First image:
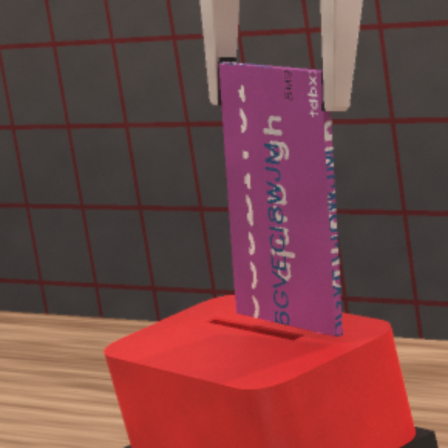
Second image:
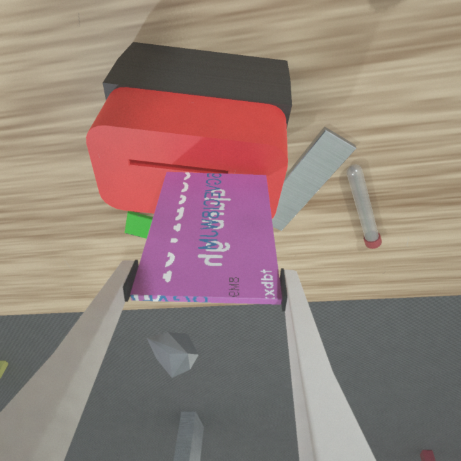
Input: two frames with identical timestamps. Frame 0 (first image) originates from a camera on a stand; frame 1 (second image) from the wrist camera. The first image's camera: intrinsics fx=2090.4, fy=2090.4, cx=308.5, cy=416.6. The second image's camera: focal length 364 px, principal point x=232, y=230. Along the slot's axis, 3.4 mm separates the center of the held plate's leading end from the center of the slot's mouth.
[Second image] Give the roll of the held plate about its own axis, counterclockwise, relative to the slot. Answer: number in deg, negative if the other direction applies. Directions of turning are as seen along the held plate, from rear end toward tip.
4

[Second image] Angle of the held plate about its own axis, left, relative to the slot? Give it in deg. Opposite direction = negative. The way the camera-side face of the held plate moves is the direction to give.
4

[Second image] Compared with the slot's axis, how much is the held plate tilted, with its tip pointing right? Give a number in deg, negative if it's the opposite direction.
-1

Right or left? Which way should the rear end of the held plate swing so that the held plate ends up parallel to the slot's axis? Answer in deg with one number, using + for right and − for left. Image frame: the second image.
-1

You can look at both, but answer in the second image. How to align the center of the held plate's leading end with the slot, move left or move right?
Left

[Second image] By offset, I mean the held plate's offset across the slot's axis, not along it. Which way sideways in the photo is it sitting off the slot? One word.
right

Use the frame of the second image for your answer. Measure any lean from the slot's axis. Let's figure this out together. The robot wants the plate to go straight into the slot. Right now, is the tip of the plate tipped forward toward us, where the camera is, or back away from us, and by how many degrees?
Back away from us, 11 degrees.

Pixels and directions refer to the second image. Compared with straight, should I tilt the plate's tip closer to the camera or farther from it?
Closer to the camera.
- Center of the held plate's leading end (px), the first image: x=288, y=324
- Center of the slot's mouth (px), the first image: x=253, y=328
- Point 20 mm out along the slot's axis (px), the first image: x=237, y=268
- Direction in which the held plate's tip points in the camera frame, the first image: [0.06, 0.96, 0.28]
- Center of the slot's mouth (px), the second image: x=178, y=168
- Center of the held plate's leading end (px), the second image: x=216, y=175
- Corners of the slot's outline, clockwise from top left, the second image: x=128, y=160, x=228, y=171, x=227, y=176, x=129, y=165
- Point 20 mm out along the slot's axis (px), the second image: x=171, y=196
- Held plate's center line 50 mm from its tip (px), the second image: x=211, y=242
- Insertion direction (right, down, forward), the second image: [0.07, -0.75, 0.66]
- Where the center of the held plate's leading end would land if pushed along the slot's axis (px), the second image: x=217, y=171
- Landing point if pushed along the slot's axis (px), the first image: x=290, y=334

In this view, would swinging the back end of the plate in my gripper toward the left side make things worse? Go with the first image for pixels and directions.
No

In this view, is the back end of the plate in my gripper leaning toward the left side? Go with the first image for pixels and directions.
No
